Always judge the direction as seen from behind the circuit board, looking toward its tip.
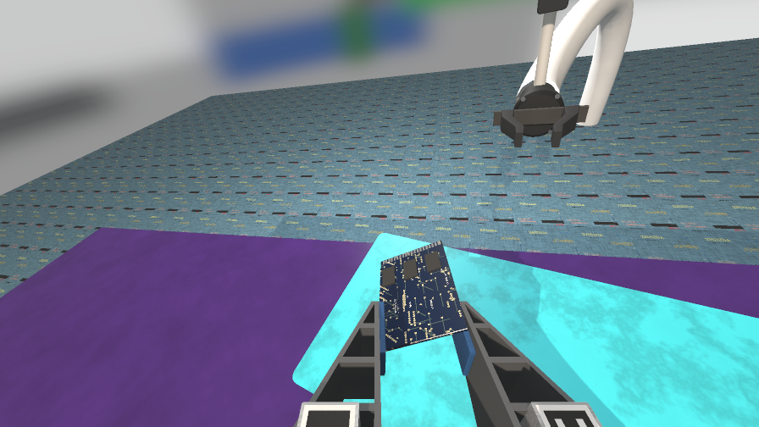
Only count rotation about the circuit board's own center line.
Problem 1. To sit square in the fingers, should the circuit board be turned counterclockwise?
No
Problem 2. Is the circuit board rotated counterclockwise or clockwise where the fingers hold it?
Counterclockwise
